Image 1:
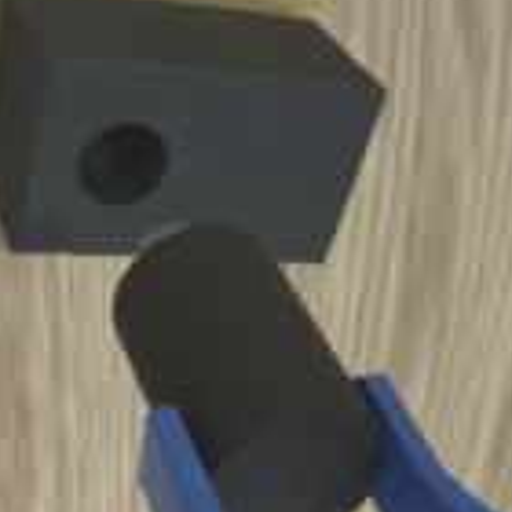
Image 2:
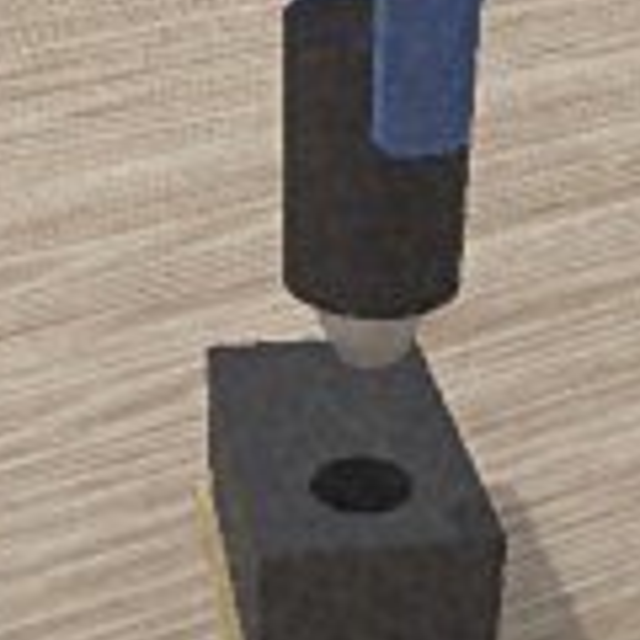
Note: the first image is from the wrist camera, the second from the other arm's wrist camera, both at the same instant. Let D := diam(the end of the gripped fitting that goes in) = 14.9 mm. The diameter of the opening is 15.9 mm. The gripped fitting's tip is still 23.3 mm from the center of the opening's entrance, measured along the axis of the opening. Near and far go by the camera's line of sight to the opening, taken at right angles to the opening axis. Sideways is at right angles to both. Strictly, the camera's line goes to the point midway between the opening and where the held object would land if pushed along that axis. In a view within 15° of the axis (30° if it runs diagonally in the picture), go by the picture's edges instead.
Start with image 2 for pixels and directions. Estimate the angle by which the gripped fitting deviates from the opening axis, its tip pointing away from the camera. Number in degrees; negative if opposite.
-0.2
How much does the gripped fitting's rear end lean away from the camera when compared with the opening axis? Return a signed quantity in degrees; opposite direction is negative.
0.2
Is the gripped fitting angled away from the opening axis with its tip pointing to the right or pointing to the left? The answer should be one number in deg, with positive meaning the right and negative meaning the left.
0.1
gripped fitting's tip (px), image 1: (168,248)
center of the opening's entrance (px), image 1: (122,165)
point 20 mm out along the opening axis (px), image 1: (163,235)
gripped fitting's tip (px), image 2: (369,351)
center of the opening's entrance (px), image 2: (362,485)
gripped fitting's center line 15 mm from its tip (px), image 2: (372,255)
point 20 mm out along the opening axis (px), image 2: (366,370)
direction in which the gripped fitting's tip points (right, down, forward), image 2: [-0.07, 0.81, 0.58]
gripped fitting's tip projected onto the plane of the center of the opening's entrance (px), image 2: (363,486)
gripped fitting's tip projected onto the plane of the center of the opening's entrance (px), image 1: (120,166)
